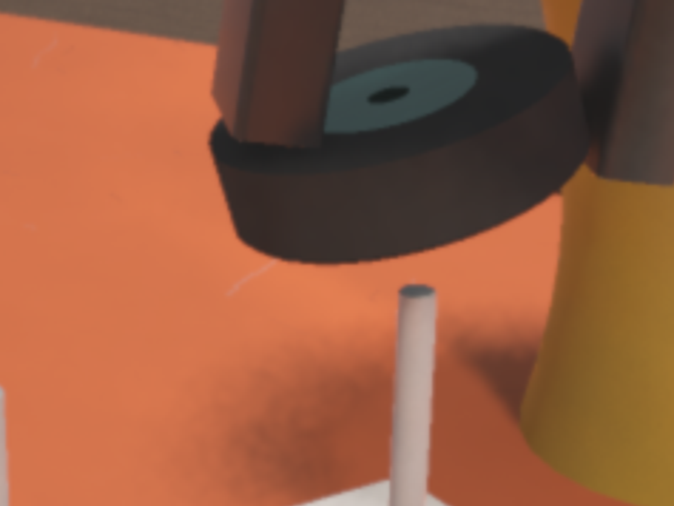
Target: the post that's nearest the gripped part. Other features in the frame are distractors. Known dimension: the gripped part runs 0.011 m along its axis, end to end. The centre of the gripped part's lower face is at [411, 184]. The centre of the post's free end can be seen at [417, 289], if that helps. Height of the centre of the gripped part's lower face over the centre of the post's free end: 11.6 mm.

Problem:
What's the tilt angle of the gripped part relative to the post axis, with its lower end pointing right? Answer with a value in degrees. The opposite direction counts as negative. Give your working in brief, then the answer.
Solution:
Lower end at [411, 184]
10 mm back along its center line: [390, 104]
If it were straight, that would be at [415, 100]
The difference has a component of 24.3 px left
At about 8.79 px/mm, that's 24.3 / 8.79 = 2.8 mm
Its top leans asin(2.8 / 10) = 16° that way, so its lower end points right
Answer: 16
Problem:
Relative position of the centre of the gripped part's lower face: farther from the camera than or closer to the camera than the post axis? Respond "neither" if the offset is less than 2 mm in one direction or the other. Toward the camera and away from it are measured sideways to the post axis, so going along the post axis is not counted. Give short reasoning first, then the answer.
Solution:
Lower end at [411, 184], post at [417, 289]
Gap along the axis ≈ 11.6 mm
Pushed straight on, it lands at [407, 277]
Its miss has a component of 11.3 px farther from the camera
Scale that way ≈ 3.05 px/mm
Offset = 11.3 / 3.05 = 3.7 mm
Answer: Farther
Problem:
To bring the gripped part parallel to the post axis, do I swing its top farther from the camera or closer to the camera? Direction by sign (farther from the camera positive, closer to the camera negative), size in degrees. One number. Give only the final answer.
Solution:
4
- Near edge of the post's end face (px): [417, 296]
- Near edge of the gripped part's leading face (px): [411, 258]
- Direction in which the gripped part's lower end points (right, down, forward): [0.23, 0.85, 0.47]
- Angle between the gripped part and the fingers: 24 degrees
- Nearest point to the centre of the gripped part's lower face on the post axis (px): [422, 194]
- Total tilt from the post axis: 17 degrees
